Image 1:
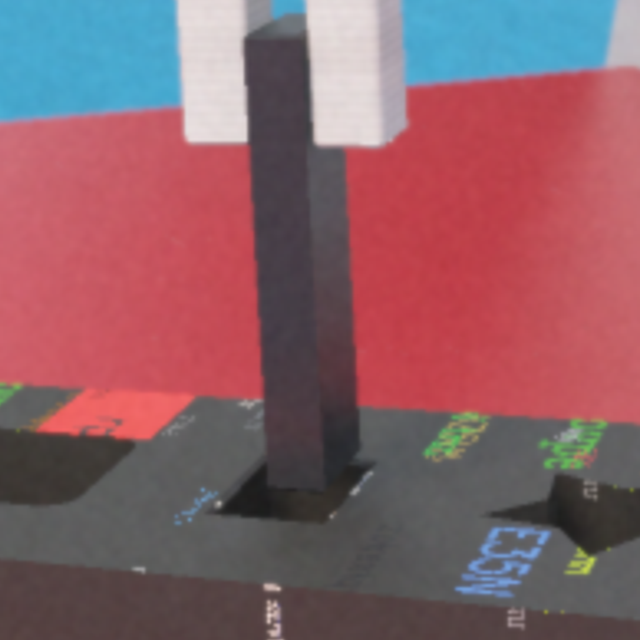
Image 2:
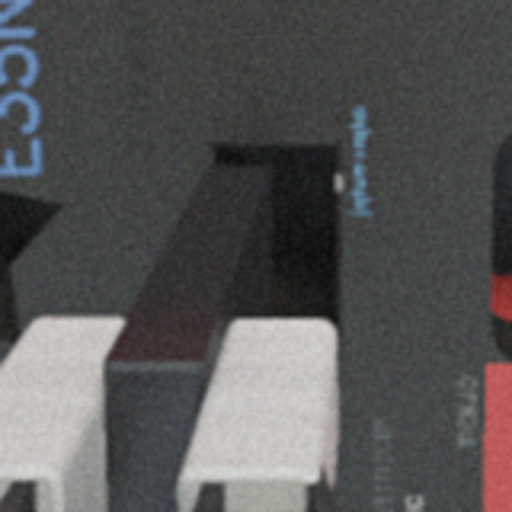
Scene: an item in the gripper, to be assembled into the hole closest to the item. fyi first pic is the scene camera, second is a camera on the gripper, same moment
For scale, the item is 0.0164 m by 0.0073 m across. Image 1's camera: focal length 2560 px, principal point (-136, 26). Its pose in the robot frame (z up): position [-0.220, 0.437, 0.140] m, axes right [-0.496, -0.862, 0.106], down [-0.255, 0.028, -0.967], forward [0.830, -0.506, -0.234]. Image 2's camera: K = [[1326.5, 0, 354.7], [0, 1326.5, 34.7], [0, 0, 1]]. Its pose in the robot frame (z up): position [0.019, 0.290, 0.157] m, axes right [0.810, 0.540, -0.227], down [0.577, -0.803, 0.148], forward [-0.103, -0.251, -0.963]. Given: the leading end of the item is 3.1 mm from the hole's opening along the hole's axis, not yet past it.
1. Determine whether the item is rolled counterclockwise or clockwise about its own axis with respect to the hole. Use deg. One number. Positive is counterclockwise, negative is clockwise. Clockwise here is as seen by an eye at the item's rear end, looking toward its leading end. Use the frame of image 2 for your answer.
0
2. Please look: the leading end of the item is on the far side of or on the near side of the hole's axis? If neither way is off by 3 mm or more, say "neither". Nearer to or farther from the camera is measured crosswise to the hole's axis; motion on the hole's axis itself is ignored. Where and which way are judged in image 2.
neither
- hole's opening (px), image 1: (293, 486)
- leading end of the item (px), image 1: (315, 471)
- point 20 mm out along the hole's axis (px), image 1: (284, 335)
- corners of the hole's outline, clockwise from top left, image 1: (266, 454), (372, 461), (321, 522), (210, 512)
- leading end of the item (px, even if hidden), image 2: (241, 234)
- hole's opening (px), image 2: (276, 245)
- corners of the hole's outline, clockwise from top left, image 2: (213, 148), (336, 149), (337, 341), (217, 340)
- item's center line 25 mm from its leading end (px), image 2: (212, 311)
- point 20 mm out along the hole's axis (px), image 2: (260, 305)
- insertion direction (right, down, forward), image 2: [0.02, -0.15, 0.99]
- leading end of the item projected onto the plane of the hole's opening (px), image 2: (244, 226)
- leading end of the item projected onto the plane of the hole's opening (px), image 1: (316, 494)
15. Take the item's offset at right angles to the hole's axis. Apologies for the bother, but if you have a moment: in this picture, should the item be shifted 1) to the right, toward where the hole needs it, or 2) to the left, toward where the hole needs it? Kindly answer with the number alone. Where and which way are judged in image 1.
2
